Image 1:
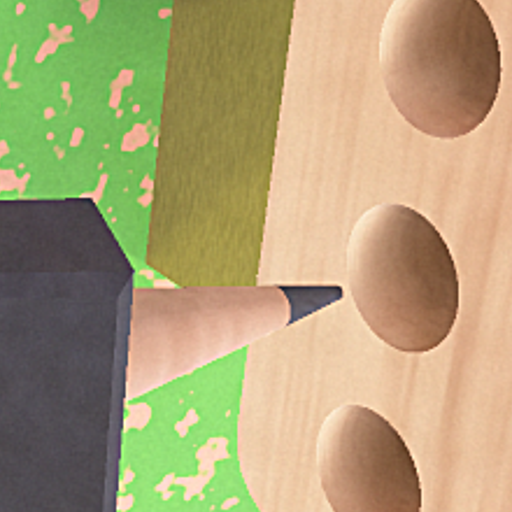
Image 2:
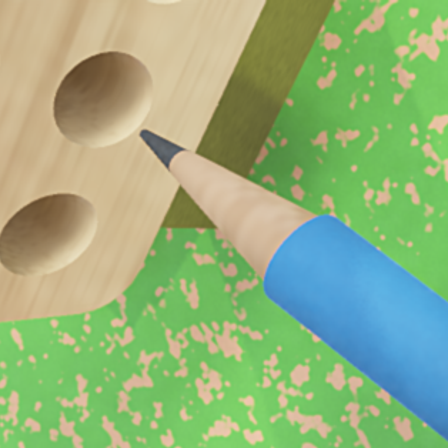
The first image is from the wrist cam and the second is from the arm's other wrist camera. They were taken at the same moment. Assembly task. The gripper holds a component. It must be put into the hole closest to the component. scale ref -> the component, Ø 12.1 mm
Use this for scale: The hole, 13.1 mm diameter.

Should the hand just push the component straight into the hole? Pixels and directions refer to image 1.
Yes. It's lined up and straight, so guide it straight in.
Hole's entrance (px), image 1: [400, 278]
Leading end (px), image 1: [338, 292]
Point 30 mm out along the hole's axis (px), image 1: [108, 345]
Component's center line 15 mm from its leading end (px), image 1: [192, 326]
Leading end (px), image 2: [143, 133]
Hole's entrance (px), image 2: [106, 101]
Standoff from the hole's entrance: 7.0 mm
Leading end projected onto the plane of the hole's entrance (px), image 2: [103, 102]
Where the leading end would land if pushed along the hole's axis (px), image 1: [403, 277]
